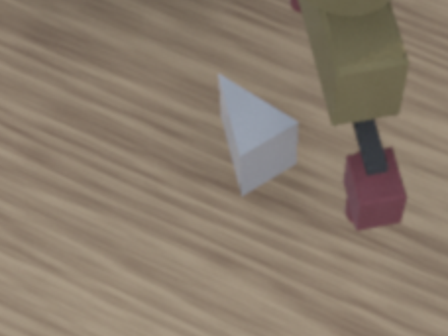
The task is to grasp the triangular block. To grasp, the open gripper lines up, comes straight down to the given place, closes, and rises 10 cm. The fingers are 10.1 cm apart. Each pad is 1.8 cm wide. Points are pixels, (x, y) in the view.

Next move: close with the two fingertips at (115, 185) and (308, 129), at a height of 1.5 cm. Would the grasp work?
Yes.
